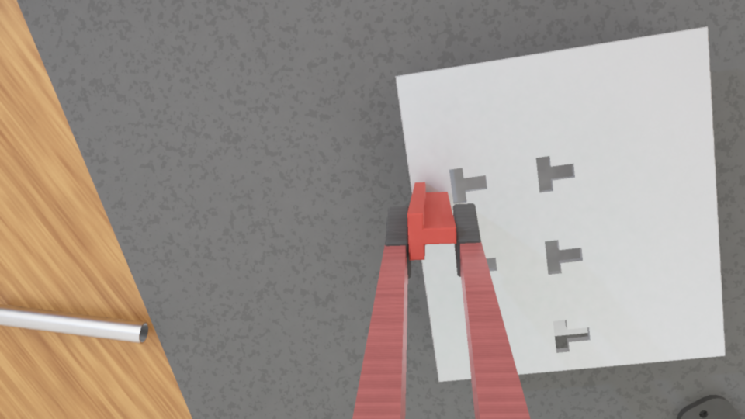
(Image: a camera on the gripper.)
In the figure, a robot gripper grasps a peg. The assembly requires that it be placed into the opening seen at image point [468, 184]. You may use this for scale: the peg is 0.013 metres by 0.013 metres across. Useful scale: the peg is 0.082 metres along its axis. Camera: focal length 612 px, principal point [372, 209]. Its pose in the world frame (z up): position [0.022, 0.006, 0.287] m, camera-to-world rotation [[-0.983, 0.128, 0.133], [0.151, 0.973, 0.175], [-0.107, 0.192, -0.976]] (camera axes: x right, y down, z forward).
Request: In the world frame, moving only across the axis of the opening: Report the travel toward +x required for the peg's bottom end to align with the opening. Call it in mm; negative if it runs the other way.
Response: -15

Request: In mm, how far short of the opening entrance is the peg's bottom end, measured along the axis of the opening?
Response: Hard to tell when looking along the axis: roughly 0 to 8 mm. A side view would help.

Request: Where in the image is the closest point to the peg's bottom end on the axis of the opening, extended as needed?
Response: [468, 184]

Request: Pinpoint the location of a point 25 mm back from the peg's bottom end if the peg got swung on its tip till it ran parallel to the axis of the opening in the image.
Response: [430, 209]

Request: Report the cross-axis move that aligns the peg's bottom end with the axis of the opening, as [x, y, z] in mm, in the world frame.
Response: [-15.5, -3.3, 0.0]

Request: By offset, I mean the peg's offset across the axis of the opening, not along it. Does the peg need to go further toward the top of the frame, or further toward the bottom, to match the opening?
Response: Further toward the top

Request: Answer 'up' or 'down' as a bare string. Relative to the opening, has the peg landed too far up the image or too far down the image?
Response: down

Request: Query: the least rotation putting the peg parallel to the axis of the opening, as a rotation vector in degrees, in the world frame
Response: [-2, 1, 0]

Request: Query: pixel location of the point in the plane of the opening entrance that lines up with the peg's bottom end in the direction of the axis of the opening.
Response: [431, 197]

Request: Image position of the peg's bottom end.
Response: [431, 197]

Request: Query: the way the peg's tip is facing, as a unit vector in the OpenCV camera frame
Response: [0.09, -0.15, 0.98]

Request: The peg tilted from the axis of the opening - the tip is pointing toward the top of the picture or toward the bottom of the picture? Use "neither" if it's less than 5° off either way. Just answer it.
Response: neither

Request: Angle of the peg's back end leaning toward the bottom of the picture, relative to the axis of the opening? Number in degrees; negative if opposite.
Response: -3

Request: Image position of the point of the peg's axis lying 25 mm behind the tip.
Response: [431, 206]

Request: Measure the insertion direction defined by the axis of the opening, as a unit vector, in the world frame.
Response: [0.00, 0.00, -1.00]

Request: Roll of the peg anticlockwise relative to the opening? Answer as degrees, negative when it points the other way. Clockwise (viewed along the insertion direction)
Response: -5

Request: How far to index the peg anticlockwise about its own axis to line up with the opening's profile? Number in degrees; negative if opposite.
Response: 5

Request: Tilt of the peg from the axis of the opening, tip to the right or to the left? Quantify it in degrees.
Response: 1° left

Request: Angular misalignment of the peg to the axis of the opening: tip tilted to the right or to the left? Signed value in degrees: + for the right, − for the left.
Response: -1
